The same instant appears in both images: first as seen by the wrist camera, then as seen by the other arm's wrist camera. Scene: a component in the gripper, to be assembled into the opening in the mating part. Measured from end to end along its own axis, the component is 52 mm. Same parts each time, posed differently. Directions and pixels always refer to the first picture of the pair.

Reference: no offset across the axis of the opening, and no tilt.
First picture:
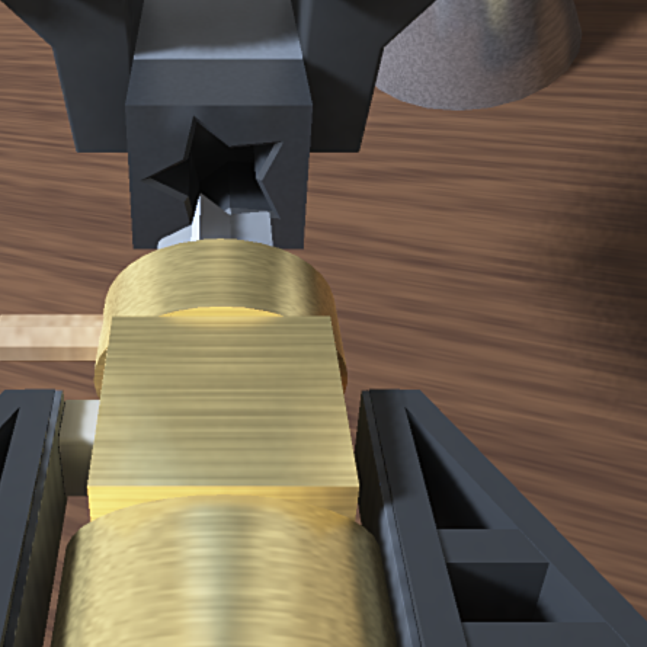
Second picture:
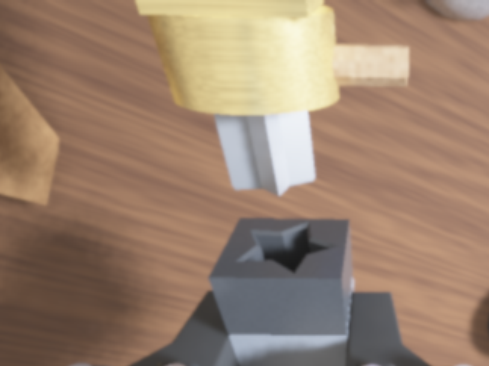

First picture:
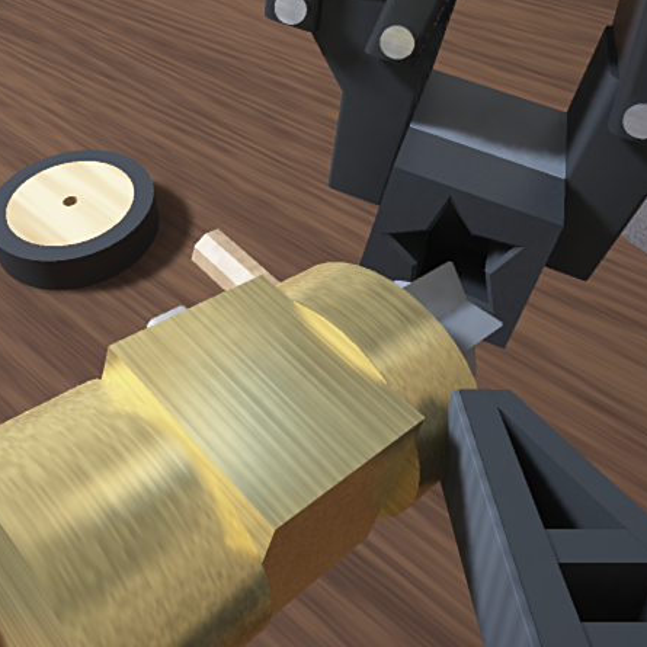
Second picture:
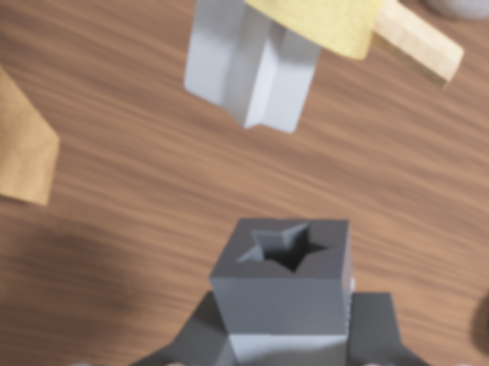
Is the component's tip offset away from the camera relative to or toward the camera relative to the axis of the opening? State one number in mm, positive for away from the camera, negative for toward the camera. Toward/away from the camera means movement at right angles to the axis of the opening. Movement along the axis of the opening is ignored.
-8.9
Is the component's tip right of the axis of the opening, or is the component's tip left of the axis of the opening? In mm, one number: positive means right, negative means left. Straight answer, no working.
1.2
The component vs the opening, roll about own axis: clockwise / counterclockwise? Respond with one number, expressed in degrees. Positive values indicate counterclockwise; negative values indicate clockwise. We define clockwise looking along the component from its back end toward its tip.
-1
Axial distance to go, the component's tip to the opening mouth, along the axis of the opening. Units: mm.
24.1 mm

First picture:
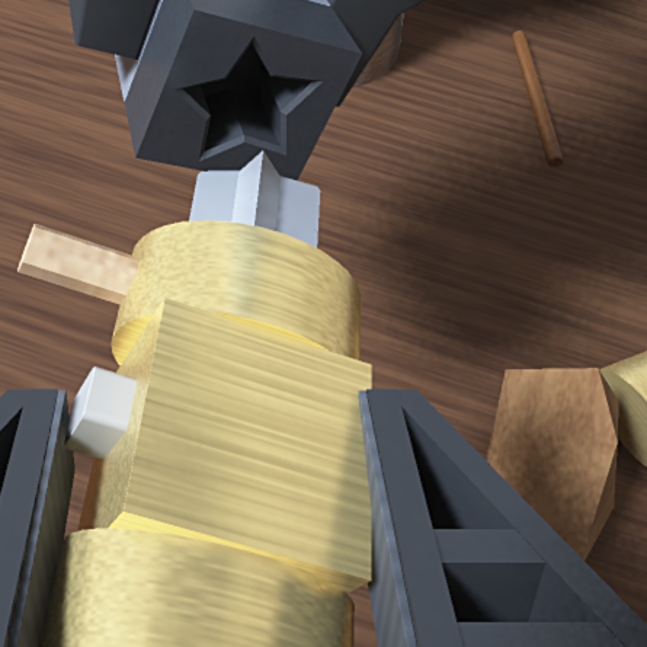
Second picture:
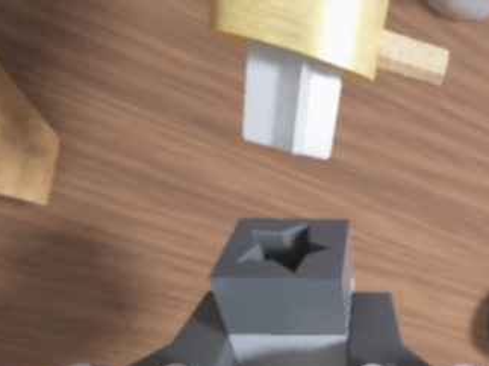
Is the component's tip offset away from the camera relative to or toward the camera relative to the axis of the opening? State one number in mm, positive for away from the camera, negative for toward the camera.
-1.0
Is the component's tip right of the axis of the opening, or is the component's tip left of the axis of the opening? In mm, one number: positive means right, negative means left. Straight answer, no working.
-2.4
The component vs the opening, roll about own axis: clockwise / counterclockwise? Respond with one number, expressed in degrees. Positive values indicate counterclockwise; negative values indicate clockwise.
0
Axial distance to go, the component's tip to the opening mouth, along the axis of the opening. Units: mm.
16.2 mm
